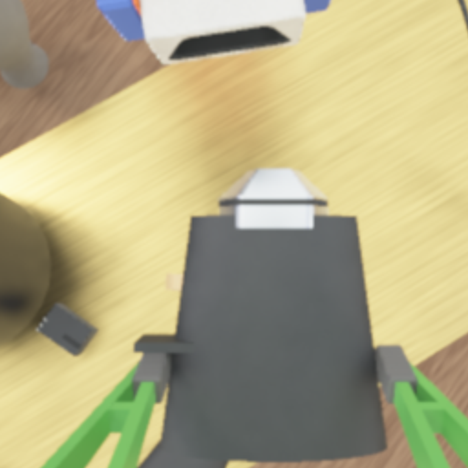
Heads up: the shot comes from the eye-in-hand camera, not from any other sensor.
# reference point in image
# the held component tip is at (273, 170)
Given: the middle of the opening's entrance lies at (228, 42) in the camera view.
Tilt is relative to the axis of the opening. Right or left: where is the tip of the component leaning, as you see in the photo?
right

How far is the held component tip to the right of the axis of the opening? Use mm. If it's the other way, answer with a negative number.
6.3

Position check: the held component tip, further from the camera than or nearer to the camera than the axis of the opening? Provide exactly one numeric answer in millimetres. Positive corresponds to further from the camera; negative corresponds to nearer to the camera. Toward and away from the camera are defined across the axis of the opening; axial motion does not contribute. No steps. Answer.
4.6

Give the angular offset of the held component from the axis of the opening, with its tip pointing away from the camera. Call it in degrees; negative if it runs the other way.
2

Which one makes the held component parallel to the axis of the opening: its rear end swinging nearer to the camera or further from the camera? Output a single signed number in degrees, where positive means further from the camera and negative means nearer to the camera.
2
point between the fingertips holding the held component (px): (273, 355)
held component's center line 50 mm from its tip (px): (273, 370)
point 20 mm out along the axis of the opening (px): (241, 129)
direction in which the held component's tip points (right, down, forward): [0.00, -1.00, -0.06]
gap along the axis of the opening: 30.2 mm
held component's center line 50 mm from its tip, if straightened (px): (302, 366)
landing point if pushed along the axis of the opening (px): (255, 44)
